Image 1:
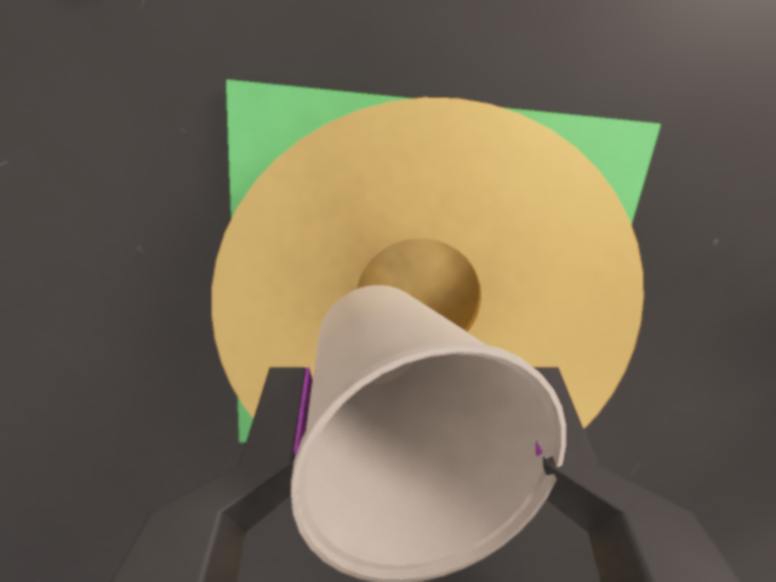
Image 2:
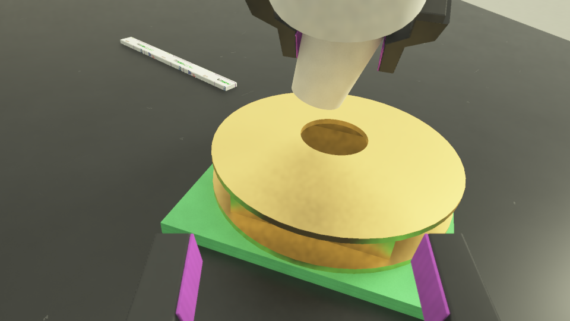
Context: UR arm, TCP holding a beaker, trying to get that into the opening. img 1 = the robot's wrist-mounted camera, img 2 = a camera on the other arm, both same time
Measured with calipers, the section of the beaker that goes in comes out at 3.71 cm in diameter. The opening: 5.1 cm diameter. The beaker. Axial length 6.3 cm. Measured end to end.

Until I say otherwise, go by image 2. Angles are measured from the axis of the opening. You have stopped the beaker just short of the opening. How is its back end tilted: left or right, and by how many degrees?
Right, 13°
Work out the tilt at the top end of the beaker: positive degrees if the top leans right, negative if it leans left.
+13°
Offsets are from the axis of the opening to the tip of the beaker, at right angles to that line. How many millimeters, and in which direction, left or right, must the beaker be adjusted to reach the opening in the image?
17 mm, right
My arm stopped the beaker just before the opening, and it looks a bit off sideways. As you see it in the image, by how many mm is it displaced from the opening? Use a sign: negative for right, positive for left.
+17 mm
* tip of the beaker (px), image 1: (374, 337)
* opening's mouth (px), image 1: (418, 299)
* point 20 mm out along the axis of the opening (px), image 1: (422, 319)
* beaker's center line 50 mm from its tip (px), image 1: (419, 434)
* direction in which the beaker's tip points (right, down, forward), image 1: [-0.23, -0.32, 0.92]
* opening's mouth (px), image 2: (334, 135)
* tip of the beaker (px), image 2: (316, 94)
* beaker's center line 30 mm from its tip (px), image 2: (332, 56)
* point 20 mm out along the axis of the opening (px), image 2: (338, 112)
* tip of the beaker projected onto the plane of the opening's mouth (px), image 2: (311, 132)
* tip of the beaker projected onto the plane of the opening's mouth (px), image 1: (376, 303)
